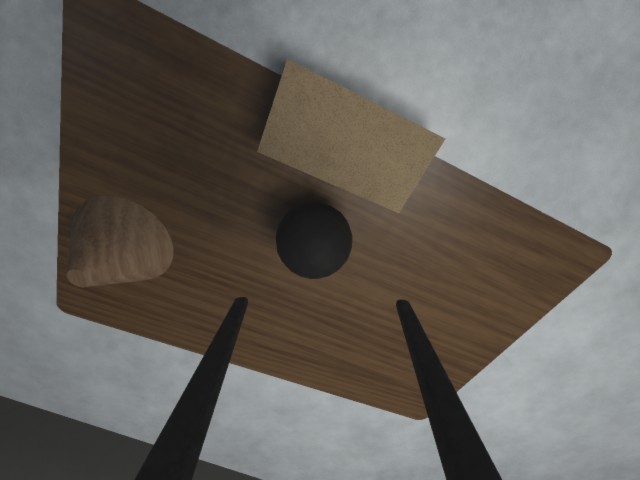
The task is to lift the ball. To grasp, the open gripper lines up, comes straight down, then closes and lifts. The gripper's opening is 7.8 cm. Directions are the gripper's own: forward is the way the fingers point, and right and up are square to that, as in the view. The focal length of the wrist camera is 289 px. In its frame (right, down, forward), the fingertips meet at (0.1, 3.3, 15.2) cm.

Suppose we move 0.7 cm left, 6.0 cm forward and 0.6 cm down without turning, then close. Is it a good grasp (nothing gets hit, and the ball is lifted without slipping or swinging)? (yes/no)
yes

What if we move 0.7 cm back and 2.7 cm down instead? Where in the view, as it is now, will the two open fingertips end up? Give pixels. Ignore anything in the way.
(250, 346) and (392, 349)

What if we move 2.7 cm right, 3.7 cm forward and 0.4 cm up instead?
(303, 256) and (427, 258)
